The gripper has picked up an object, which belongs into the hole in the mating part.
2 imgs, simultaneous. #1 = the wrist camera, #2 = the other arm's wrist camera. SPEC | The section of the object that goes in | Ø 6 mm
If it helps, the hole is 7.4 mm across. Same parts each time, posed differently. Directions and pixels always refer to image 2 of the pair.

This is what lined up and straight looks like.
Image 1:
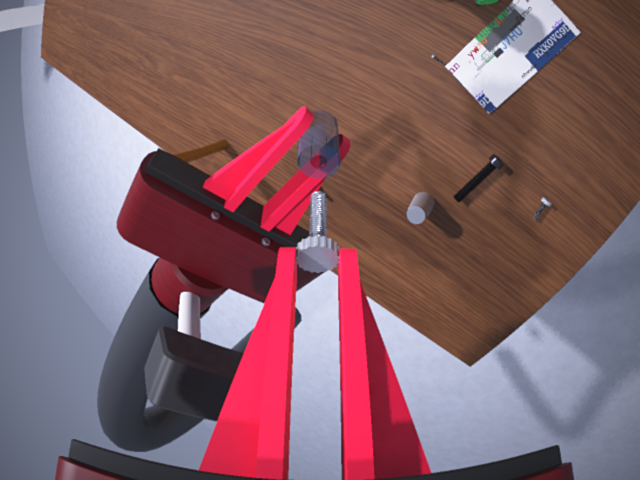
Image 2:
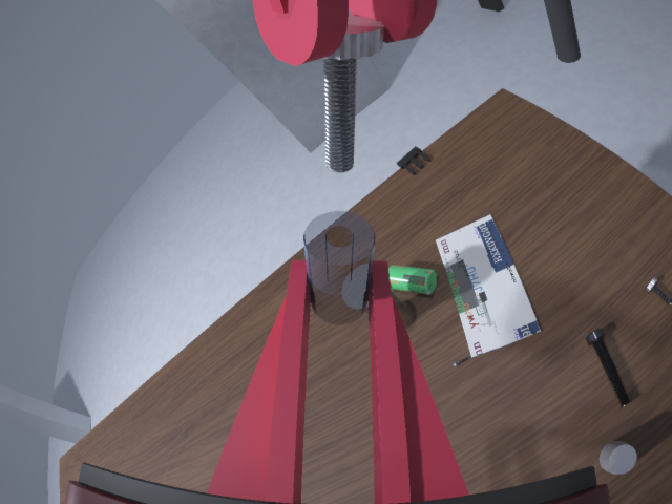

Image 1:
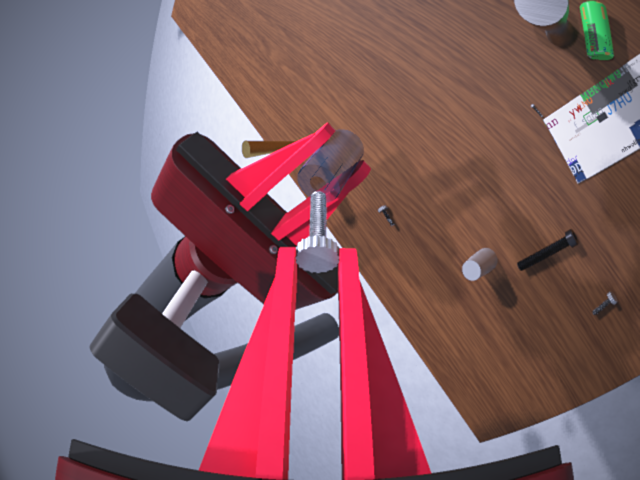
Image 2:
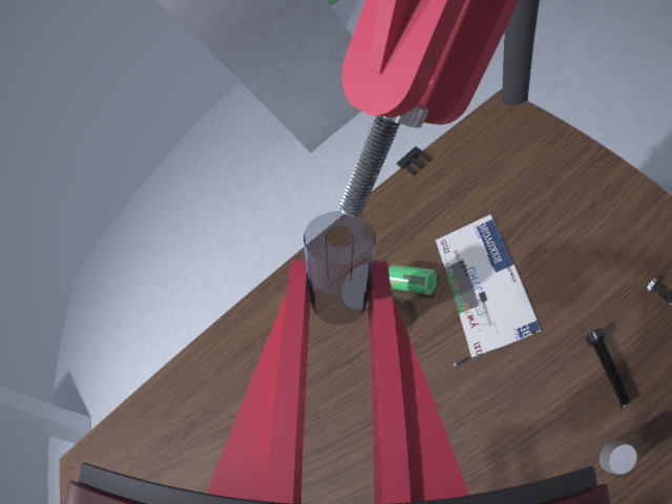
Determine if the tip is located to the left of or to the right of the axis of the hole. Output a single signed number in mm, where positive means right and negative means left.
3

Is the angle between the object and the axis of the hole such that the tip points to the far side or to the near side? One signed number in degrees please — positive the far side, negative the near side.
-14

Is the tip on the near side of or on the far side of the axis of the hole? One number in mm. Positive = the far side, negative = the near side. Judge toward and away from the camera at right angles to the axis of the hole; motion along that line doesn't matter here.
2

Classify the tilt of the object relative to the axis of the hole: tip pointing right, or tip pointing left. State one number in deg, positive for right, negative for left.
-18

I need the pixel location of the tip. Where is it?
(350, 210)

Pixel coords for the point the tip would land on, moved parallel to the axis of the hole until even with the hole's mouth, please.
(349, 230)
